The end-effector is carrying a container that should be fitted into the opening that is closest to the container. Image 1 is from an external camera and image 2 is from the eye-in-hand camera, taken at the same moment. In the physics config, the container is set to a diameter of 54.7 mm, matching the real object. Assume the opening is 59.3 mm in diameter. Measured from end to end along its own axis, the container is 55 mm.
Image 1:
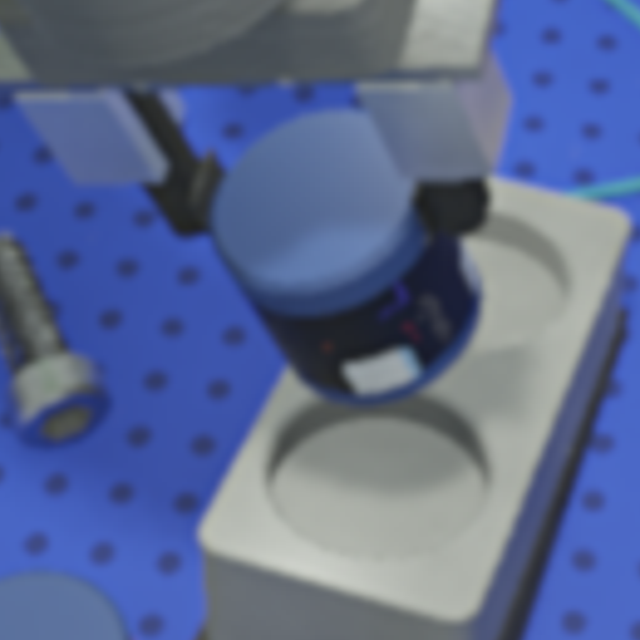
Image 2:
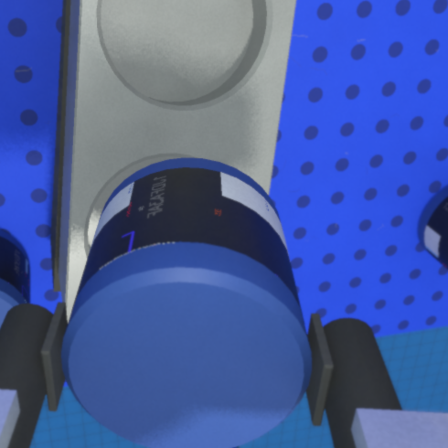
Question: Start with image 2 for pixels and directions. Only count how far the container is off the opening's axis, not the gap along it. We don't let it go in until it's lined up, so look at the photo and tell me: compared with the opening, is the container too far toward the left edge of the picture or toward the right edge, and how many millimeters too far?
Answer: Toward the left edge, 3.1 mm
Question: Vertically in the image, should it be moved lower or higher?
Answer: Lower
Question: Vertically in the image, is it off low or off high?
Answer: High
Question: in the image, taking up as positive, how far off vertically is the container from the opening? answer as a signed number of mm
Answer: +13.8 mm
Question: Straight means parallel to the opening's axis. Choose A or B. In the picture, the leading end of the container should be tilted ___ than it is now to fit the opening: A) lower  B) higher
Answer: A
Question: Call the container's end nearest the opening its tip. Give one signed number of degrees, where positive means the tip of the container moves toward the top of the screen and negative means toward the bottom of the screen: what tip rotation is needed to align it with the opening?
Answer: -13
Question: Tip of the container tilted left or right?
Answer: Right
